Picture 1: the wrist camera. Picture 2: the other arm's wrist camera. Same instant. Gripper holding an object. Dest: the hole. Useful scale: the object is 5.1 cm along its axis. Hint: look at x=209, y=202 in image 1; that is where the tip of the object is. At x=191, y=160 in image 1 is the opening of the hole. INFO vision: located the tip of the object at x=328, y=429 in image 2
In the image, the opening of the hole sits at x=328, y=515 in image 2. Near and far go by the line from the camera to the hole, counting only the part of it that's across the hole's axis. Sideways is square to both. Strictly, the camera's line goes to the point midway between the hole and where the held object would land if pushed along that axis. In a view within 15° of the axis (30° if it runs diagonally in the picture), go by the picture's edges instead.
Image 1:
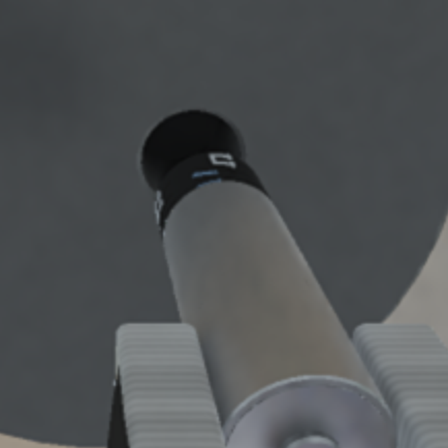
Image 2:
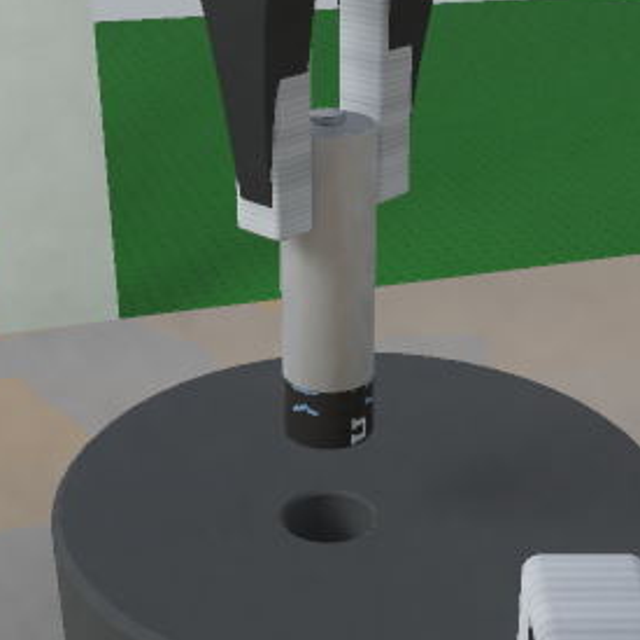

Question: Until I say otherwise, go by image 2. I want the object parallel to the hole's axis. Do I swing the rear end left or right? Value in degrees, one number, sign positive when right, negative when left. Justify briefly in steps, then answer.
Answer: Tip at x=328, y=429
50 mm back along its center line: x=327, y=121
If it were straight, that would be at x=328, y=121
The difference has a component of 1.0 px left
At about 7.04 px/mm, that's 1.0 / 7.04 = 0.1 mm
Its rear end leans asin(0.1 / 50) = 0° that way
Final answer: 0
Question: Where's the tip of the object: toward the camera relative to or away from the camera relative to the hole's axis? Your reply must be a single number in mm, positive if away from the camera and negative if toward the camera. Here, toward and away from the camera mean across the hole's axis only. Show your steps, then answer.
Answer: Image 2: tip at x=328, y=429, hole at x=328, y=515
Image 1: tip at x=209, y=202, hole at x=191, y=160
Let g be the gap along the axis, d the offset away from image 2's camera, and s the offset to the right in image 2
s ≈ 0.0 mm
In image 2 it looks 13.8 mm out along the axis: 0.84 g + 0.55 d = 13.8
In image 1 it looks 0.2 mm across the axis (right is positive): -0.94 d - 0.33 s = 0.2
Solving: g = 16.6 mm, d = -0.2 mm
Final answer: -0.2
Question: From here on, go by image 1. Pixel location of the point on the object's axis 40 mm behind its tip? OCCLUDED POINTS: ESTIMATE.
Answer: x=277, y=379
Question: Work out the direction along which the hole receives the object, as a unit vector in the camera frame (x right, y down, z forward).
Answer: [0.00, -0.43, 0.90]
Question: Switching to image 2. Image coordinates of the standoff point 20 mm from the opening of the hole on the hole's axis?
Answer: x=328, y=409
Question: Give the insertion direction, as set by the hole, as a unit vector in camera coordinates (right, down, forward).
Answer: [-0.02, 0.87, 0.49]
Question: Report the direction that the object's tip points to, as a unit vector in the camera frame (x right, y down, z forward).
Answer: [-0.01, 0.87, 0.49]
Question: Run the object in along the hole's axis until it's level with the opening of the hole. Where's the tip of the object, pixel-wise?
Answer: x=328, y=516
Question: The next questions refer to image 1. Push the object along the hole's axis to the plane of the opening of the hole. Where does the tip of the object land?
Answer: x=192, y=159
